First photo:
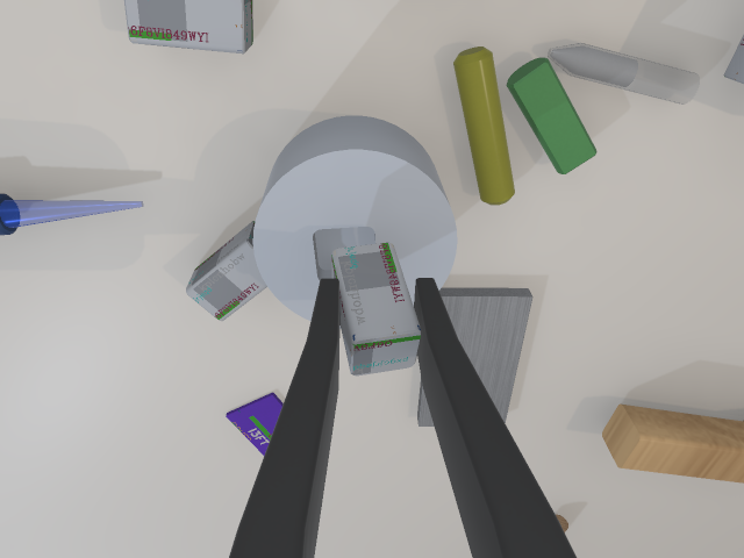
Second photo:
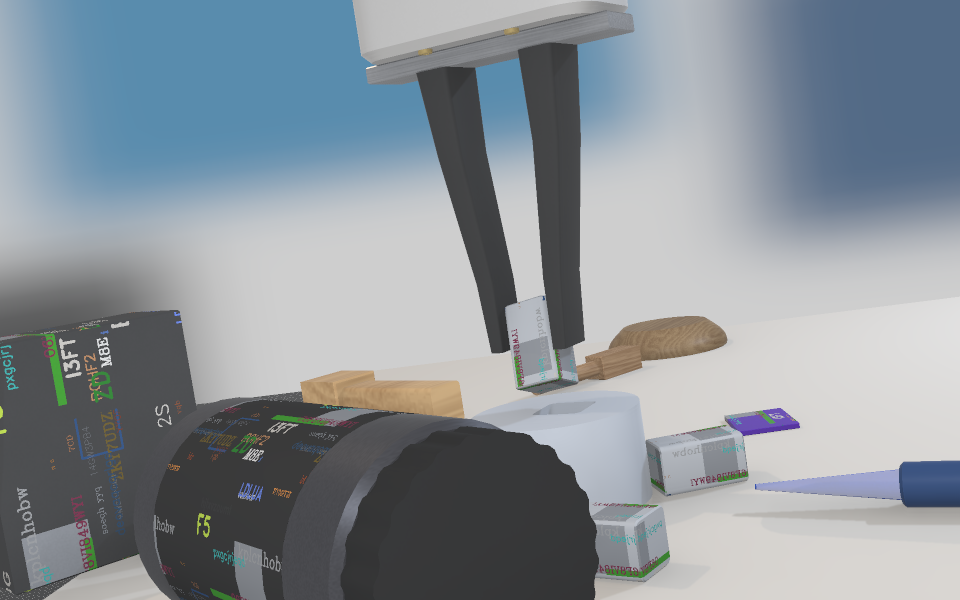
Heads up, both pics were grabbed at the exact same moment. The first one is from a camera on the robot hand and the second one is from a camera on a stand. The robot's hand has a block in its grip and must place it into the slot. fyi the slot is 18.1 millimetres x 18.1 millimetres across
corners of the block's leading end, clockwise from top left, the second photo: [515, 389], [555, 378], [579, 383], [539, 393]
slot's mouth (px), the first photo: [345, 255]
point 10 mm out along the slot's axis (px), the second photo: [560, 380]
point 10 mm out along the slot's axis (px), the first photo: [345, 272]
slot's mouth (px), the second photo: [564, 408]
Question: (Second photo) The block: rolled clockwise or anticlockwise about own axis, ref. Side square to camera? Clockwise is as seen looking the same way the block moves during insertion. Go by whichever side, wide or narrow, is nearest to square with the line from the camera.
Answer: clockwise
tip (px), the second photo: [547, 386]
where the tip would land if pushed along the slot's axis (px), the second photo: [551, 409]
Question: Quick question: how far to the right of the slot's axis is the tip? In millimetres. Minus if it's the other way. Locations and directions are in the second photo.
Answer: -5
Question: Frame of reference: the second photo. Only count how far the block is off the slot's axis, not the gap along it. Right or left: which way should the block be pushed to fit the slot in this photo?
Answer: It should be pushed to the right.
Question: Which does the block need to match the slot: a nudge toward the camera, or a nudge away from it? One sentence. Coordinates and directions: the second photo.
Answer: It needs a nudge toward the camera.
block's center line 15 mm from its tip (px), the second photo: [541, 345]
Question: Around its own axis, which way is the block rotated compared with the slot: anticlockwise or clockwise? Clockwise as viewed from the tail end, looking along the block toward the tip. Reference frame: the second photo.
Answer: clockwise
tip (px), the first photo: [361, 265]
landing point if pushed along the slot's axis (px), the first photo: [361, 251]
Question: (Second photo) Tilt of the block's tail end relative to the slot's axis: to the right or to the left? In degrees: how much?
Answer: left, 0.2°
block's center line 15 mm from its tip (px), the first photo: [373, 307]
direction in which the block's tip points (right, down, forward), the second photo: [0.13, 0.95, -0.28]
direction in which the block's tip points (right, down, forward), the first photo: [-0.21, -0.76, 0.62]
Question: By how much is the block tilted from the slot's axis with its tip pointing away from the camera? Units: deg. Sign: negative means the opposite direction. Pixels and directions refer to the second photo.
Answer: -21.4
